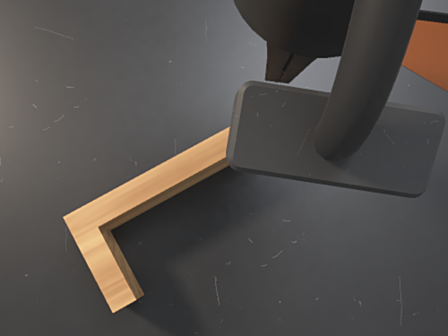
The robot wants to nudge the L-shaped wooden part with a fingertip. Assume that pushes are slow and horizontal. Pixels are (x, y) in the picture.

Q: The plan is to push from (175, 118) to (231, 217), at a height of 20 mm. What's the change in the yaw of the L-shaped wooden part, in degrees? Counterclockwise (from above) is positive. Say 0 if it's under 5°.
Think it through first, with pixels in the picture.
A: In the picture, it goes mostly down.
The center of mass is at (158, 200).
The push's line passes right of the center of mass.
Pushing down, right of the center of mass, turns it clockwise.
Answer: -38
